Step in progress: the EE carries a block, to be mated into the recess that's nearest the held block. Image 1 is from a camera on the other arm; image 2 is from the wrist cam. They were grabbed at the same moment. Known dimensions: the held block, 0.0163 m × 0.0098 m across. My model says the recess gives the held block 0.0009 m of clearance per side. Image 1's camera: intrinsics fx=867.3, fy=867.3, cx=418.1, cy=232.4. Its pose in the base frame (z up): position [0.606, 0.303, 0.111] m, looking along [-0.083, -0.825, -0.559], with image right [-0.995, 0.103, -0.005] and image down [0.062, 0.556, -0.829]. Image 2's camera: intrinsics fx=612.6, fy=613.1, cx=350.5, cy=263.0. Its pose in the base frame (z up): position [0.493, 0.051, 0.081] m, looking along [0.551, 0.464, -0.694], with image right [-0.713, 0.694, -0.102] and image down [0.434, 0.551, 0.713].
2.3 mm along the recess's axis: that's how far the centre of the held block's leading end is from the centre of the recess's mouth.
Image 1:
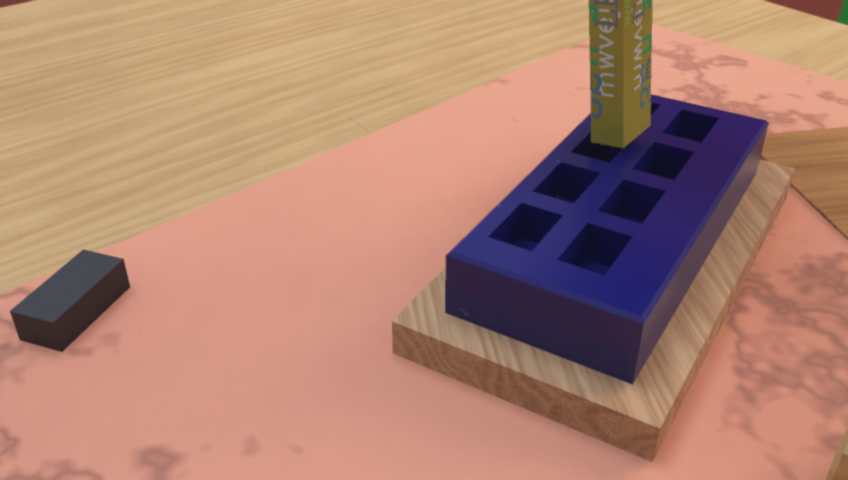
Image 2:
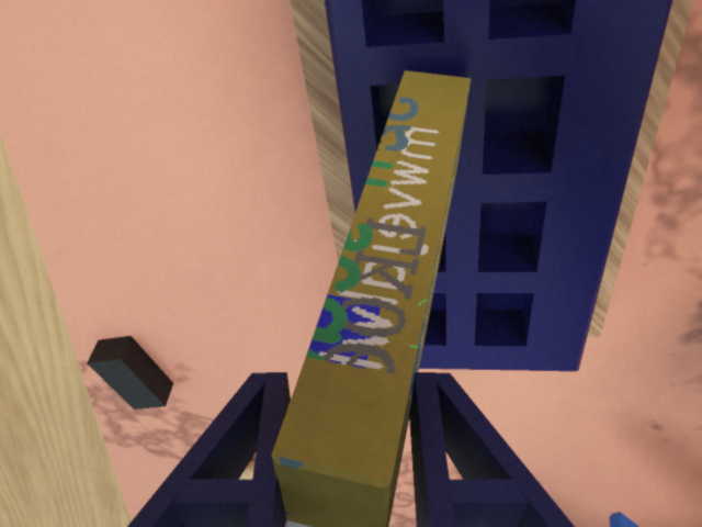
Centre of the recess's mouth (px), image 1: x=602, y=144
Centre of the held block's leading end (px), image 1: x=621, y=134
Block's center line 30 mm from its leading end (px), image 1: x=621, y=30
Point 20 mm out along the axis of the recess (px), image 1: x=610, y=78
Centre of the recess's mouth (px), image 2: x=409, y=133
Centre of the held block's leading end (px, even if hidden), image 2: x=432, y=120
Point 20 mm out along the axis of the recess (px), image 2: x=404, y=212
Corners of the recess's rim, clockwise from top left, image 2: x=370, y=85, x=444, y=81, x=445, y=175, x=379, y=177
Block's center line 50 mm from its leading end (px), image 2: x=364, y=387
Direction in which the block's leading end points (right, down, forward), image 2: [0.23, -0.71, 0.67]
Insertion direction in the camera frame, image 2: [0.10, -0.71, 0.69]
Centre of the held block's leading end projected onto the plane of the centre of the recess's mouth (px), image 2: x=432, y=112
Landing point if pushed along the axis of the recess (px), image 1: x=620, y=142
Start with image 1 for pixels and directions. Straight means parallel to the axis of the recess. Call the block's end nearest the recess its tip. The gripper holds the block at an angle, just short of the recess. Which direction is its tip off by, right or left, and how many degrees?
Right, 7 degrees
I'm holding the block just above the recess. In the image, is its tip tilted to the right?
Yes
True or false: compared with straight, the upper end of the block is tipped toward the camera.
False
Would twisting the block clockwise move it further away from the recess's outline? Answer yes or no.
Yes
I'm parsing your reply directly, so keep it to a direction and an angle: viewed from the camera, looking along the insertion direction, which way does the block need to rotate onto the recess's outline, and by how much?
counterclockwise 7°
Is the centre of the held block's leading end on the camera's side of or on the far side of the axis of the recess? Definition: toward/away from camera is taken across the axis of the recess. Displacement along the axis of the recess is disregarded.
Far side
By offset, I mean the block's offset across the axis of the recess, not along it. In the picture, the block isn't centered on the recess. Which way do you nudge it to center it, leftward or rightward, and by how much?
Leftward, 4.8 mm
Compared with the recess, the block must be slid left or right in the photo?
Left
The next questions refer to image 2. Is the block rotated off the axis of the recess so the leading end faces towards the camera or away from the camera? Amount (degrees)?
0 degrees
